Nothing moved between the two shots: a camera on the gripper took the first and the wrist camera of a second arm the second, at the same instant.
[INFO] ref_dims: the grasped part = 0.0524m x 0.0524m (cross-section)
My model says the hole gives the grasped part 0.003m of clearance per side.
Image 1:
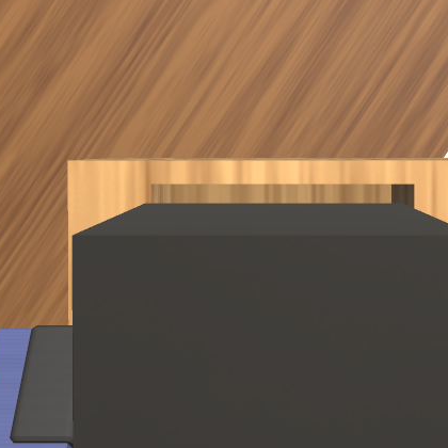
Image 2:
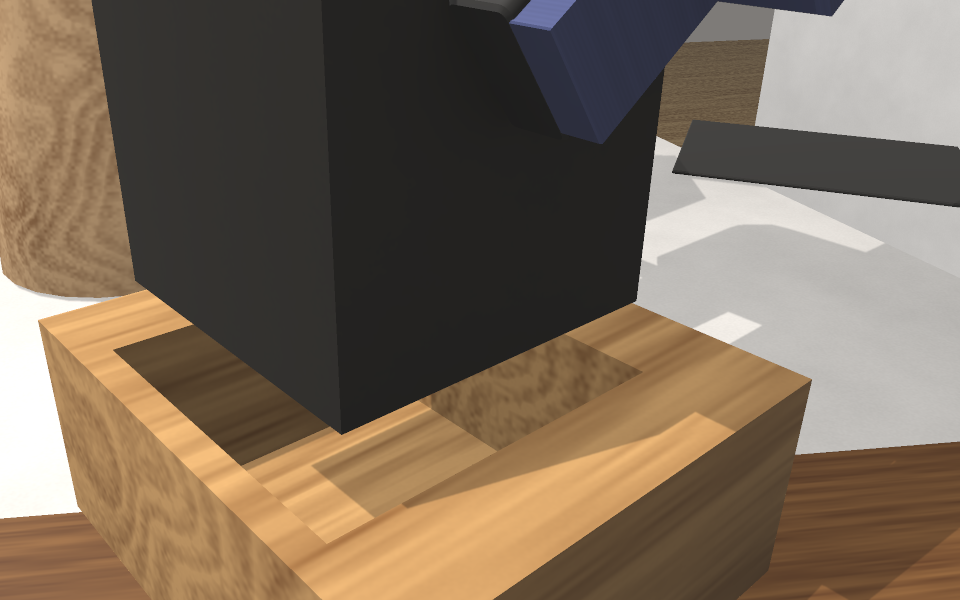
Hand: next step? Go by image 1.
It's lined up and straight, so push it straight in.
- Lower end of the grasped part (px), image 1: [273, 330]
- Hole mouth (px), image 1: [282, 315]
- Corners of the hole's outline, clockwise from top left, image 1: [150, 183], [414, 183], [413, 445], [151, 445]
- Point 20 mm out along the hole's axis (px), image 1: [283, 339]
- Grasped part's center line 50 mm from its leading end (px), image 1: [273, 424]
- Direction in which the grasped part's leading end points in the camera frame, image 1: [0.00, -0.02, 1.00]
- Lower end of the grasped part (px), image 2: [384, 291]
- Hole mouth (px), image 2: [376, 360]
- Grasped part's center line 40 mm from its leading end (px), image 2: [379, 7]
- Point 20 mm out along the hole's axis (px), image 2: [374, 241]
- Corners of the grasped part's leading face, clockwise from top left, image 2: [135, 281], [410, 206], [636, 301], [341, 435]
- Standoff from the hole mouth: 12.6 mm
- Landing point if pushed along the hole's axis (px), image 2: [386, 365]
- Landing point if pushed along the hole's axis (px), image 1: [273, 316]
